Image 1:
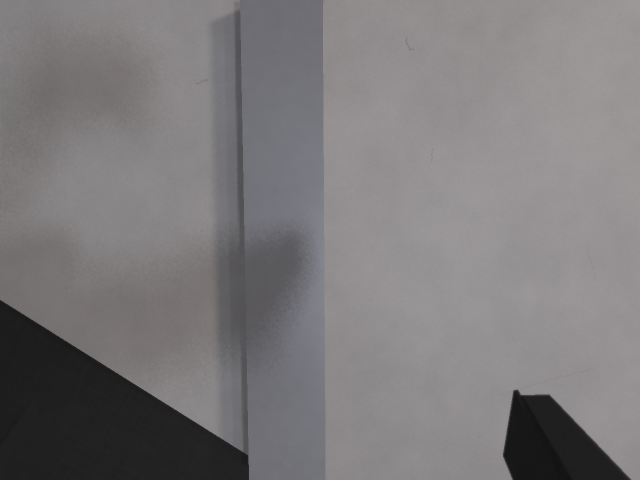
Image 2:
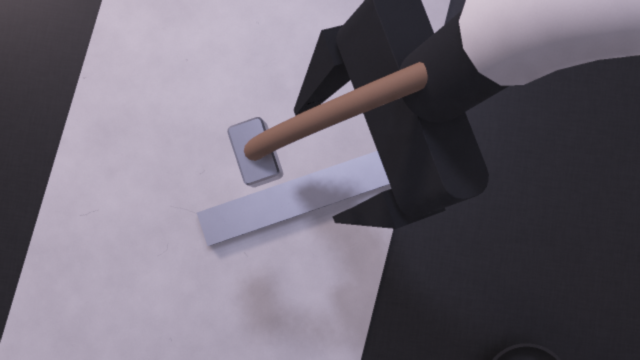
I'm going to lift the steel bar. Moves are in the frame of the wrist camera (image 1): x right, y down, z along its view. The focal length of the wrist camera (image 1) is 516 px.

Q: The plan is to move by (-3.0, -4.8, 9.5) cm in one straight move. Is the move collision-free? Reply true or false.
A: true

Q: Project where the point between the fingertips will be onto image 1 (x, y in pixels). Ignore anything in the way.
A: (215, 206)

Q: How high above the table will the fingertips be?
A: 4.5 cm

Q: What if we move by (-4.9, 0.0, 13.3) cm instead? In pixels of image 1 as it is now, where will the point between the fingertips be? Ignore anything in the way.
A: (189, 319)

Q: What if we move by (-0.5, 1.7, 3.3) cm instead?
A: (265, 448)
